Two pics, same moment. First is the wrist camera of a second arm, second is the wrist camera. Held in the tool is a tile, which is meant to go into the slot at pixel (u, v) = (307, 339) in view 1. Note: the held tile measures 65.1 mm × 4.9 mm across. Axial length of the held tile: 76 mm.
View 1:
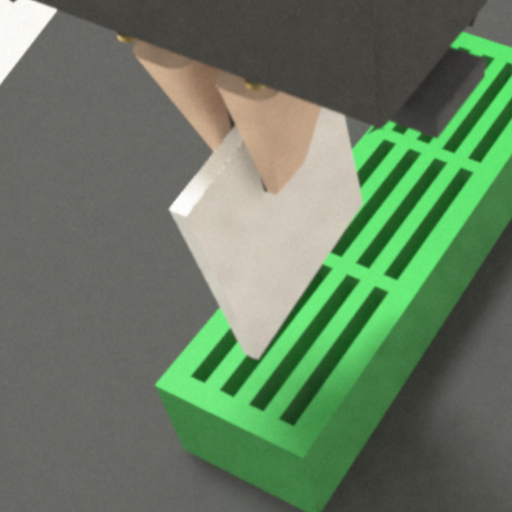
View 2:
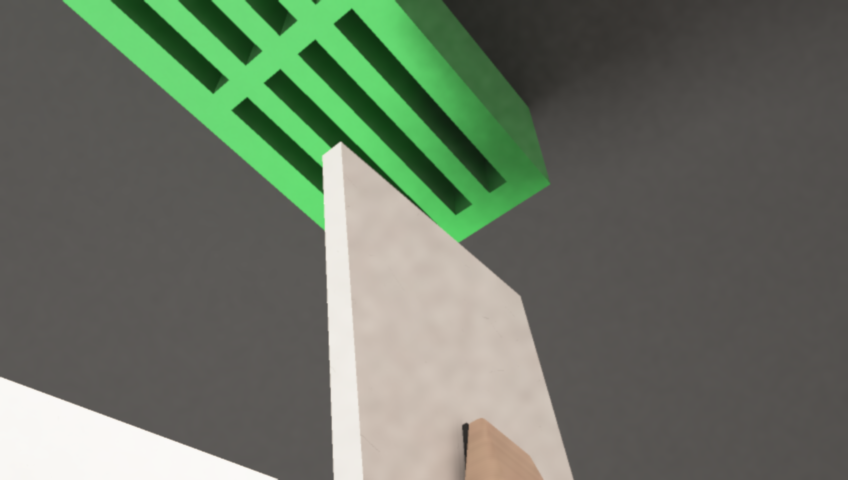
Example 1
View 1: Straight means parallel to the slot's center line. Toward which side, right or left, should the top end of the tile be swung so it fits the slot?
right
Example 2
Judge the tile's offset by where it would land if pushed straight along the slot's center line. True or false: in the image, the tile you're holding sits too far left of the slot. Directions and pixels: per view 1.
False
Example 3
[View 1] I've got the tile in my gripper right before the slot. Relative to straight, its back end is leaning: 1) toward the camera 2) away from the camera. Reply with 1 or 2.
1
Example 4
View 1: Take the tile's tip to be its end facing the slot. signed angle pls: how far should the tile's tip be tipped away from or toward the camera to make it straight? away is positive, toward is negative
-7°
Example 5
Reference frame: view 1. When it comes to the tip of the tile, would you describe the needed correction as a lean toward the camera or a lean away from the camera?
Toward
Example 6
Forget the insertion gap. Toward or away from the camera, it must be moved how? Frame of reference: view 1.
Away from the camera
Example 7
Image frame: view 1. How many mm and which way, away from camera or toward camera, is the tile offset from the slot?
9.4 mm toward the camera.
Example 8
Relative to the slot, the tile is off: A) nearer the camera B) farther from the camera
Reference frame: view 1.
A
